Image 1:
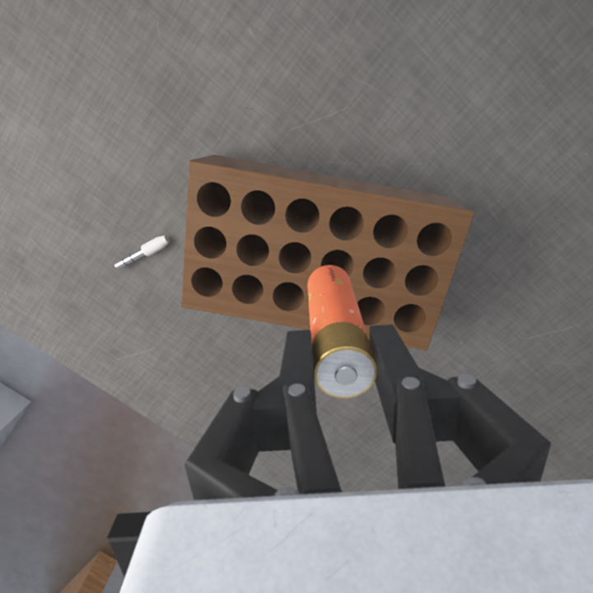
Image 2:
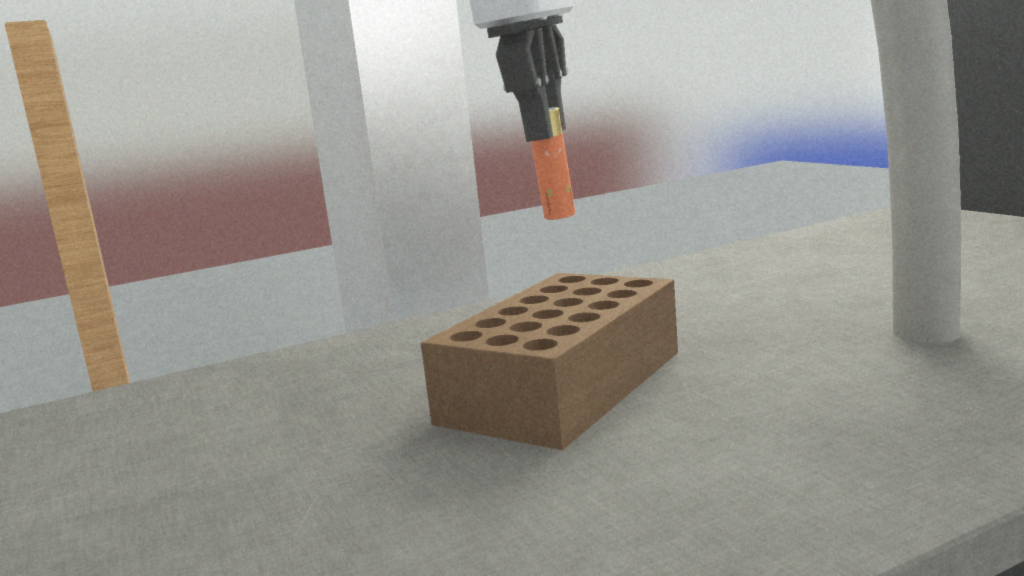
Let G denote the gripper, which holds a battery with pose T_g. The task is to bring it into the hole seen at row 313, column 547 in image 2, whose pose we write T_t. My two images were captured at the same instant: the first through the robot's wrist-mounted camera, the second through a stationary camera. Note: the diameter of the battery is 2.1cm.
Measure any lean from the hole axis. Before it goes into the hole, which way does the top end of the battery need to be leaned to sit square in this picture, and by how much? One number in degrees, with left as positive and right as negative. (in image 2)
-4°

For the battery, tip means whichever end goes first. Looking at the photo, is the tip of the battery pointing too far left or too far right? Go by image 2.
It's pointing too far right.

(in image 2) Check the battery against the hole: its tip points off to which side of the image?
Right

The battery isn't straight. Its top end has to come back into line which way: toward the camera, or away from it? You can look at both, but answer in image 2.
away

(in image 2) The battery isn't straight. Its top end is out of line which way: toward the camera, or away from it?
toward

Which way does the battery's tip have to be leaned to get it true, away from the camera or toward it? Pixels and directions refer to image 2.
Toward

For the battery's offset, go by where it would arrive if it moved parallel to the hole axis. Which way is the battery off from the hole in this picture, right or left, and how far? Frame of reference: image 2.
Right, 14.1 mm

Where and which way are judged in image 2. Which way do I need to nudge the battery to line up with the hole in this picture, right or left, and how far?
Left, 14.1 mm

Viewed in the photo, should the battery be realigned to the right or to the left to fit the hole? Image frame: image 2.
Left

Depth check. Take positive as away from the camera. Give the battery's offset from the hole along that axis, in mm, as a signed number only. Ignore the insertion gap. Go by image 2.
+1.6

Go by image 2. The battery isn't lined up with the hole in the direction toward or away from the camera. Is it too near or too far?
Too far
